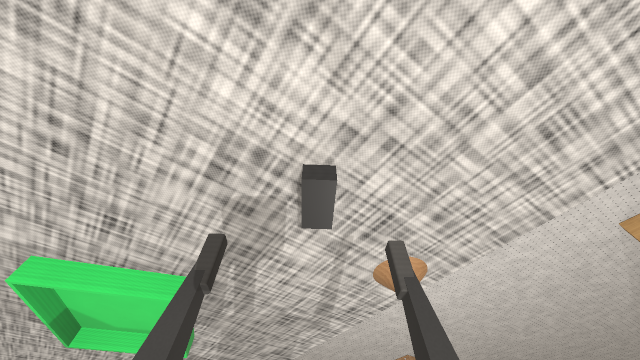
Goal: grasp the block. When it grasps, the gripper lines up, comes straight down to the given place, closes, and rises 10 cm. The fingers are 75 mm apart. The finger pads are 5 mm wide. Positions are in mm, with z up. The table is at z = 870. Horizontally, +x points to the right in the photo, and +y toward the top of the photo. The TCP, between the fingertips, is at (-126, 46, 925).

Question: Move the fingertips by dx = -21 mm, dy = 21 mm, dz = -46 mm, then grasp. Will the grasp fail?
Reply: Yes.

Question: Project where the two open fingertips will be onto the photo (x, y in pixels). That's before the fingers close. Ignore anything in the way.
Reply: (205, 148) and (338, 155)
